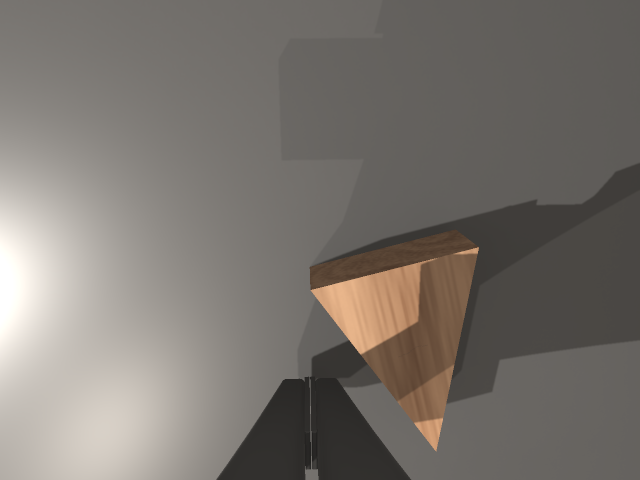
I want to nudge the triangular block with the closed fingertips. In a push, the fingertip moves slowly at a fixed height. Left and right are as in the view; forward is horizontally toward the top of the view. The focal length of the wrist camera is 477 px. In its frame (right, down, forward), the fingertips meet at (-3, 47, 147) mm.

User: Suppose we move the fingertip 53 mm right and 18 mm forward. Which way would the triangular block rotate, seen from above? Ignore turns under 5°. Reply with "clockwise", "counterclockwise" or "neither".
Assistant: counterclockwise

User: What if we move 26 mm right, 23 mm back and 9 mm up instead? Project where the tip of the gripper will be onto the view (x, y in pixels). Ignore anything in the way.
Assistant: (395, 477)
